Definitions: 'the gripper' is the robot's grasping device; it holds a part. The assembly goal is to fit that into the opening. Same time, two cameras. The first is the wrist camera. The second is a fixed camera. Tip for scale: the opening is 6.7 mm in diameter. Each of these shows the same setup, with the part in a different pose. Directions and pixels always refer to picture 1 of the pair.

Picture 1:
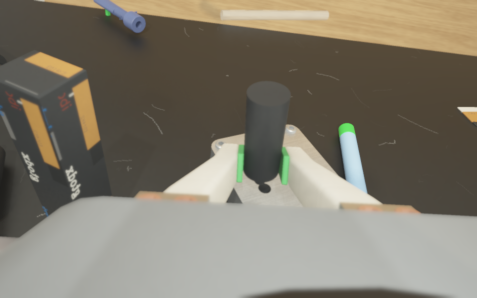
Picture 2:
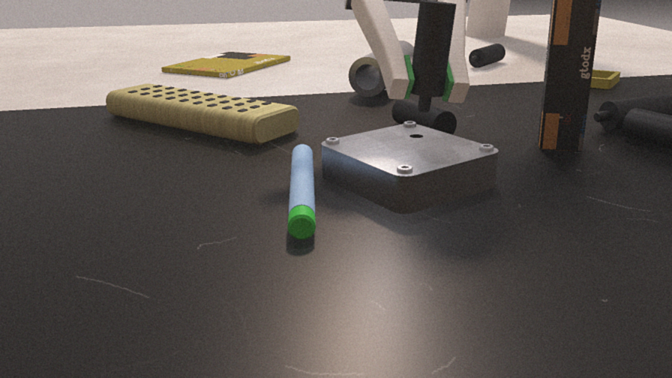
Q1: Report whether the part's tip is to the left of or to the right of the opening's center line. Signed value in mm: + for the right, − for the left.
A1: -3
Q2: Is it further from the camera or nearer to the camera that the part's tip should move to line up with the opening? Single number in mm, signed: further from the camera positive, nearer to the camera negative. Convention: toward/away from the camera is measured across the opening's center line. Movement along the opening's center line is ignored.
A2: 6
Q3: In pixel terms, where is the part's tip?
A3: (259, 181)
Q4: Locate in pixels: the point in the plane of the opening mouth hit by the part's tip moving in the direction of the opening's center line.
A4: (255, 195)

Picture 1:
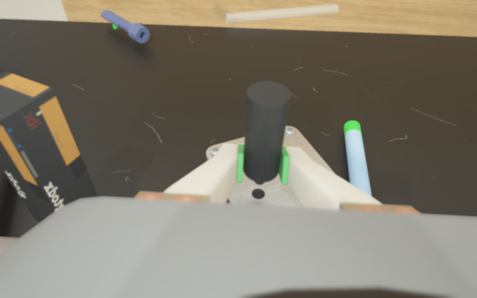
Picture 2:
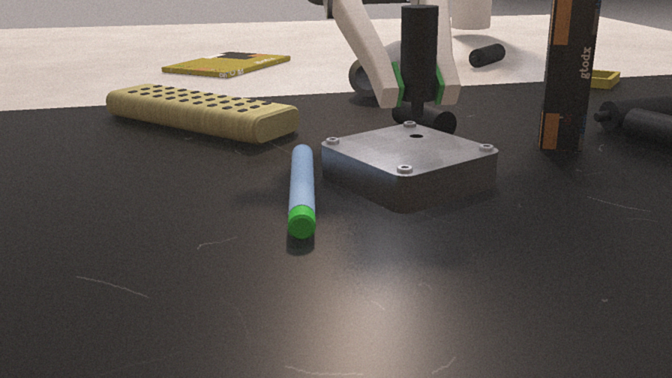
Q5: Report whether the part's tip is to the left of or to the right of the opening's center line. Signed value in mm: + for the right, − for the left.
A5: 0
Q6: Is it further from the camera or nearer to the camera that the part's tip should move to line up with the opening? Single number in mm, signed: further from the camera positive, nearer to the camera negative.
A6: 0
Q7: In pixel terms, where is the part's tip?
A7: (259, 181)
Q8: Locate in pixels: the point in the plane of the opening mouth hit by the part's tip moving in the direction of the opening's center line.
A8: (258, 193)

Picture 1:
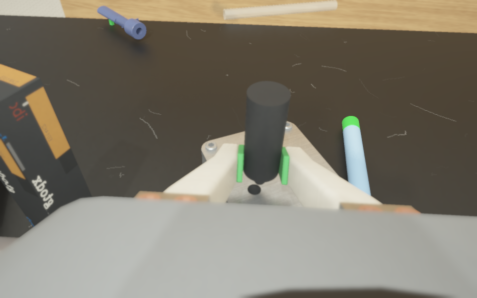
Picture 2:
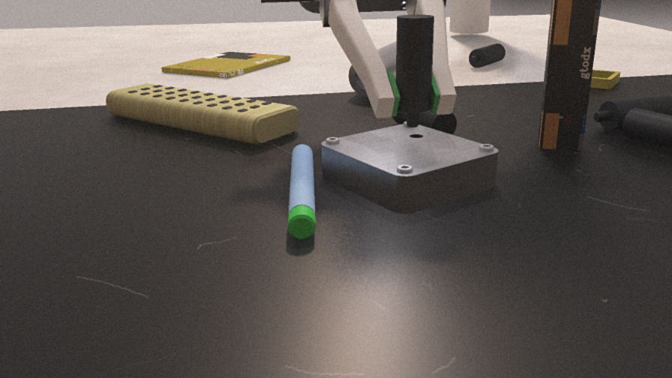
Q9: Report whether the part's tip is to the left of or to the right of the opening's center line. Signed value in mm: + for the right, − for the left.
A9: 2
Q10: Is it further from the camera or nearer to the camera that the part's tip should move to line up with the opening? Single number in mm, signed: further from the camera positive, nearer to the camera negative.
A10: -1
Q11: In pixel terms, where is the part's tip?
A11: (259, 181)
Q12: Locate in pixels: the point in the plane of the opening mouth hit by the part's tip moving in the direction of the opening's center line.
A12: (258, 188)

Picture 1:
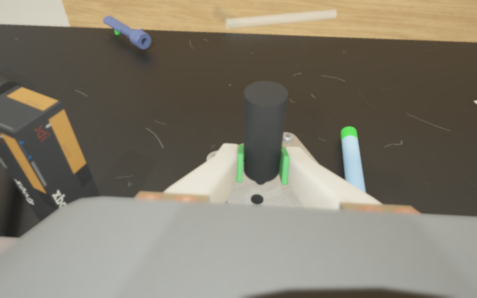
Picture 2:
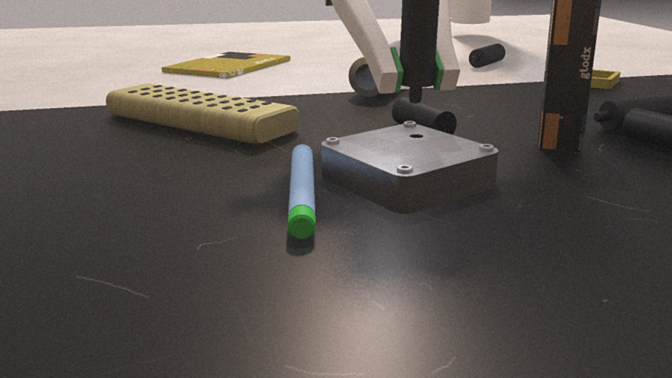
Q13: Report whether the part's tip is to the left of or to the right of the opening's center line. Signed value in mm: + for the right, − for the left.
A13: 1
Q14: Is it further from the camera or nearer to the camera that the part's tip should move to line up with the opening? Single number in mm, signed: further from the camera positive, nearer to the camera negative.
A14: 2
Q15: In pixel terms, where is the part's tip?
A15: (260, 181)
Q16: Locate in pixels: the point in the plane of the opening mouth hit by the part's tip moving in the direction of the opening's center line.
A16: (258, 202)

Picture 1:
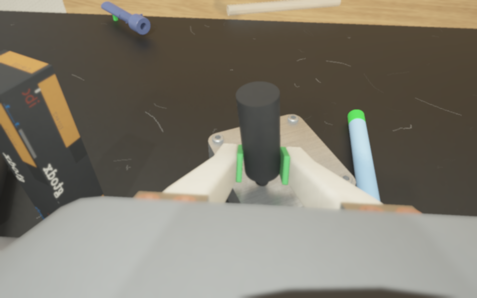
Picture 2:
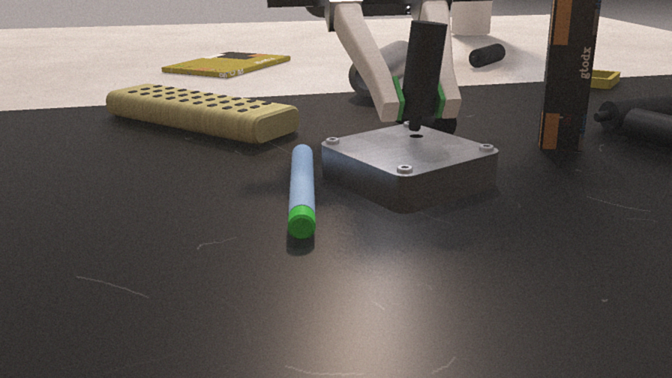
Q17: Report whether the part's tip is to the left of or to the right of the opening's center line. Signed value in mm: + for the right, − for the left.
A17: 1
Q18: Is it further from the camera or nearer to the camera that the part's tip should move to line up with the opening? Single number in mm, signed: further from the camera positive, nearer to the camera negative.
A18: 2
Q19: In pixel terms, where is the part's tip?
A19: (263, 181)
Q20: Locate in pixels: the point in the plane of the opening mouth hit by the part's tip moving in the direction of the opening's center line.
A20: (263, 184)

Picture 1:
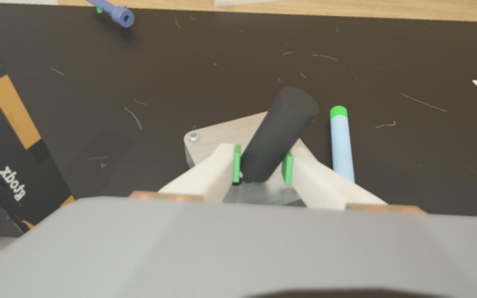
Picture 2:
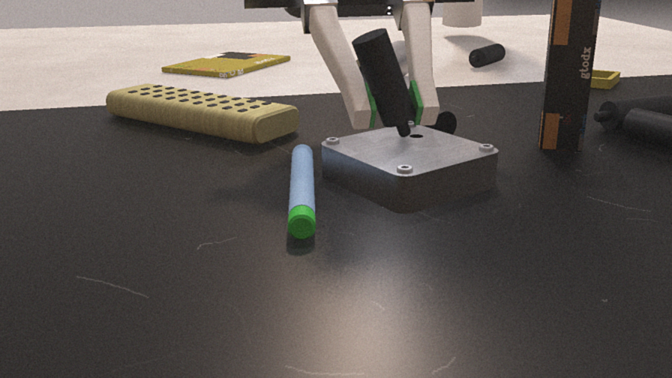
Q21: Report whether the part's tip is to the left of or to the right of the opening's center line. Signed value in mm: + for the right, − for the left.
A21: 5
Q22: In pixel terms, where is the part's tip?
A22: (246, 179)
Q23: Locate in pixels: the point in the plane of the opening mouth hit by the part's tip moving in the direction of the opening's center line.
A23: (246, 180)
